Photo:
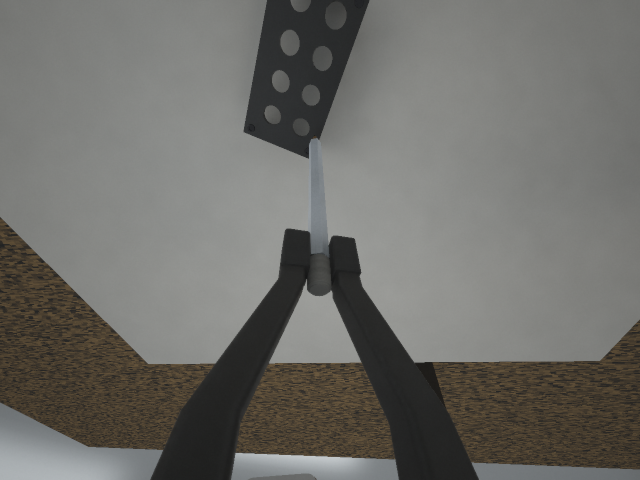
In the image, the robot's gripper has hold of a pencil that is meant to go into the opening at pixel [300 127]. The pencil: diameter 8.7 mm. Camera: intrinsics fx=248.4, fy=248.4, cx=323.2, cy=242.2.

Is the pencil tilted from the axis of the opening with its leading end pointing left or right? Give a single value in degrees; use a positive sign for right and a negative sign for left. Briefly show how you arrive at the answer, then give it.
Leading end at [314, 135]
50 mm back along its center line: [315, 165]
If it were straight, that would be at [307, 155]
The difference has a component of 7.9 px right
At about 1.6 px/mm, that's 7.9 / 1.6 = 4.9 mm
Its rear end leans asin(4.9 / 50) = 6° that way, so its leading end points left
=> -6
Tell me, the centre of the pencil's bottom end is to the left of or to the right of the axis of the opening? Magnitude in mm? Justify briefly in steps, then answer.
Leading end at [314, 135], opening at [300, 127]
Gap along the axis ≈ 3.4 mm
Pushed straight in, it lands at [315, 134]
Its miss has a component of 14.2 px right
Scale that way ≈ 1.27 px/mm
Offset = 14.2 / 1.27 = 11.2 mm
=> right, 11.2 mm
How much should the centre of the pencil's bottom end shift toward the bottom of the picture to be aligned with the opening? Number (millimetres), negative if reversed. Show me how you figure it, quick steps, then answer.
Leading end at [314, 135], opening at [300, 127]
Gap along the axis ≈ 3.4 mm
Pushed straight in, it lands at [315, 134]
Its miss has a component of 6.6 px toward the bottom of the picture
Scale that way ≈ 1.37 px/mm
Offset = 6.6 / 1.37 = 4.8 mm
=> -4.8
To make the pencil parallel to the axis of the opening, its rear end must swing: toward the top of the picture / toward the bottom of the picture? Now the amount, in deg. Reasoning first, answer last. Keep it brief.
Leading end at [314, 135]
50 mm back along its center line: [315, 165]
If it were straight, that would be at [307, 155]
The difference has a component of 10.4 px toward the bottom of the picture
At about 1.62 px/mm, that's 10.4 / 1.62 = 6.4 mm
Its rear end leans asin(6.4 / 50) = 7° that way, so its leading end points toward the top of the picture
=> up, 7 deg
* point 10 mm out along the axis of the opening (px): [298, 130]
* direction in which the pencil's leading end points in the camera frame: [-0.04, -0.68, 0.73]
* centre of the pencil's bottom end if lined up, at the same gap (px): [300, 128]
